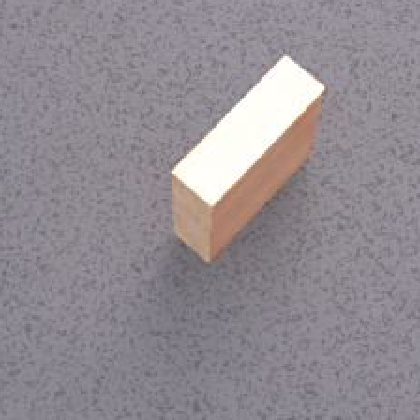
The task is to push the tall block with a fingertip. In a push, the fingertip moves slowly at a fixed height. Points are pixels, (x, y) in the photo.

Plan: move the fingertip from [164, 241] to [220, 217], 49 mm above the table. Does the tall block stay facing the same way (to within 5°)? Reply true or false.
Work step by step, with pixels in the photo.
In the photo, it goes mostly right.
The center of mass is at [245, 164]. Projected to the push's height, it's at [246, 154].
The push's line passes below the center of mass.
Pushing right, below the center of mass, turns it counterclockwise.
Answer: false
